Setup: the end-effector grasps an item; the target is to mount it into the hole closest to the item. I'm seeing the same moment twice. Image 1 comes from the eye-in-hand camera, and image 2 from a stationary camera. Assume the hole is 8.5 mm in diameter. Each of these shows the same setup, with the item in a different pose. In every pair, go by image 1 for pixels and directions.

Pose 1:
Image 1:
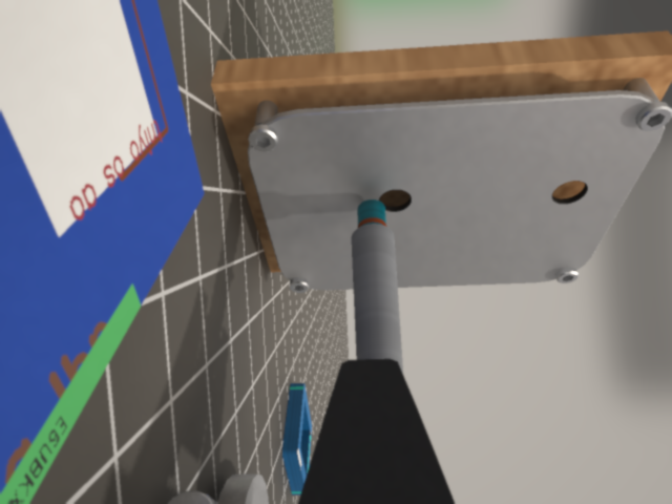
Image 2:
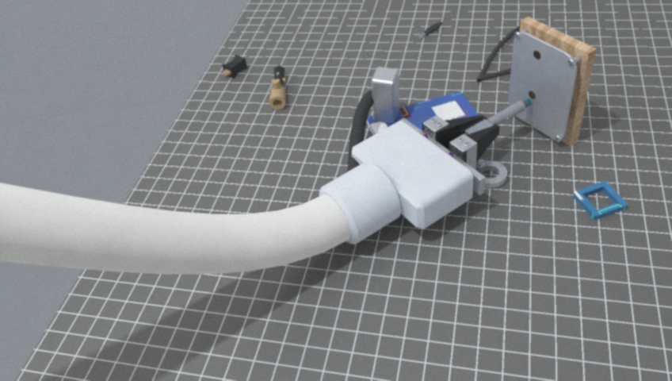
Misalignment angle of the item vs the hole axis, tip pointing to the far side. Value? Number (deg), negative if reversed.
+2

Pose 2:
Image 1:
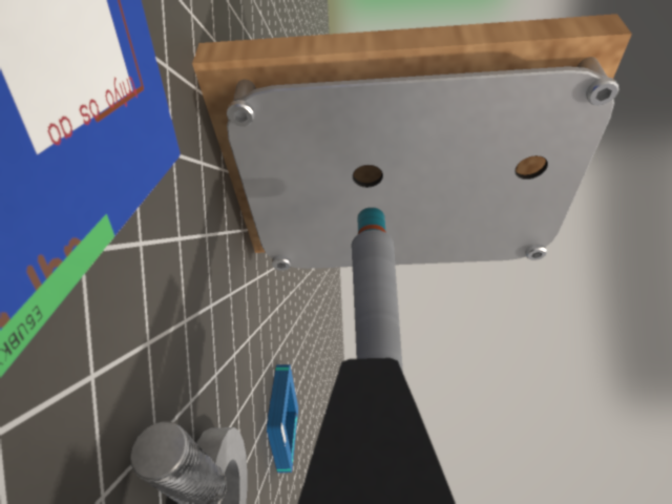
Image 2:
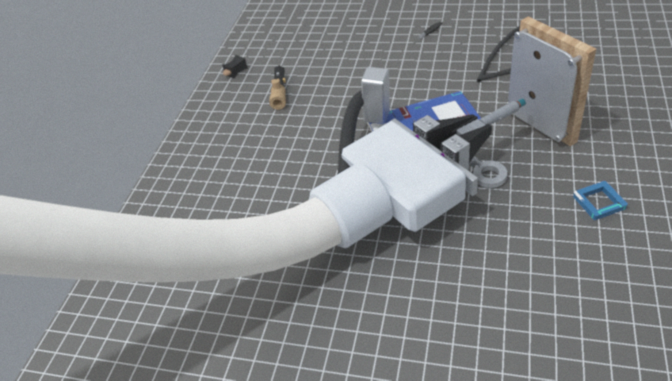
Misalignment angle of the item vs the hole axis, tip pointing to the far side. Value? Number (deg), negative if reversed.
+3

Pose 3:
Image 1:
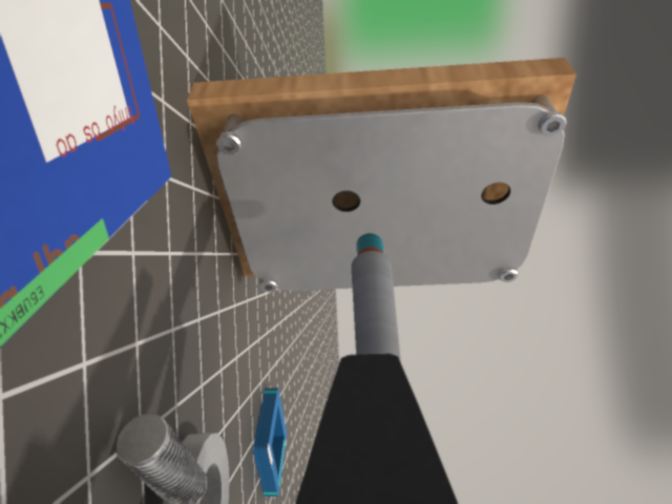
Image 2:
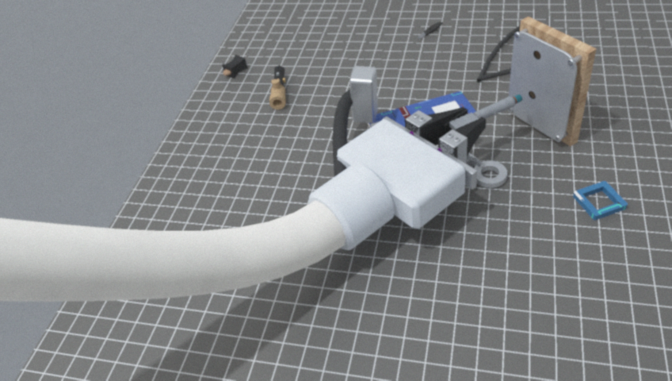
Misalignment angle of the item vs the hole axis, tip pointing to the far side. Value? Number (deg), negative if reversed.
+8
